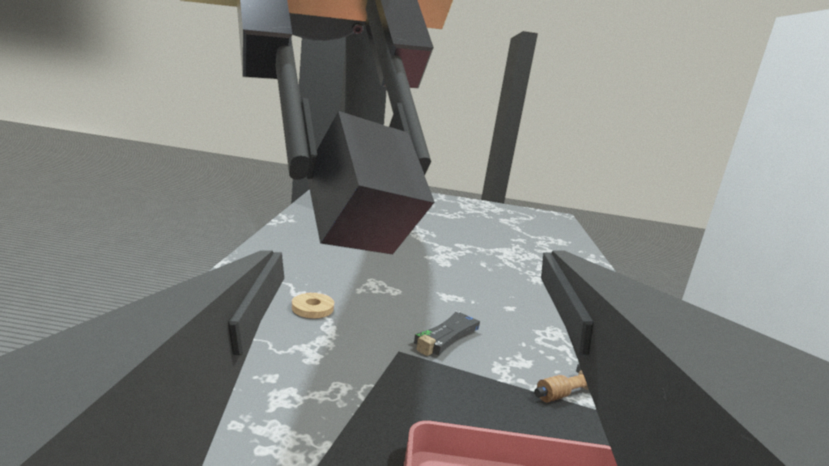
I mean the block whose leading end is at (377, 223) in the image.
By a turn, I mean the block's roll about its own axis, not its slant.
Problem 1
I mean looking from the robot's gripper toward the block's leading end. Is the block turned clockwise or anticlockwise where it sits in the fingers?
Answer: anticlockwise
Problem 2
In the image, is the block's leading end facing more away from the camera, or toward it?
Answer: toward
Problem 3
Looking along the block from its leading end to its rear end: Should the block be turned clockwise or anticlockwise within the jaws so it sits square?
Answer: anticlockwise
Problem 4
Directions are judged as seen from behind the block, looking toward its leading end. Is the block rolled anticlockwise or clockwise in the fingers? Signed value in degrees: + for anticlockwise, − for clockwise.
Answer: 17
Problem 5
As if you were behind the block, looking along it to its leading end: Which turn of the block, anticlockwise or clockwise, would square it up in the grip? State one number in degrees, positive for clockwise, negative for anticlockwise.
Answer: 17
